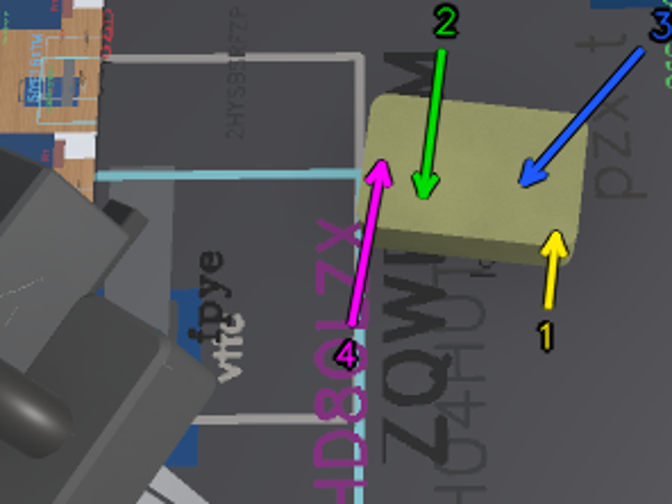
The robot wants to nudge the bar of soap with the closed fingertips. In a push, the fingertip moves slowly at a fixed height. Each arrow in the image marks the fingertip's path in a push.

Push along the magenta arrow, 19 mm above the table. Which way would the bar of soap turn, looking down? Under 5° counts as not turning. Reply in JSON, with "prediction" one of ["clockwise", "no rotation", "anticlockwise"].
{"prediction": "clockwise"}
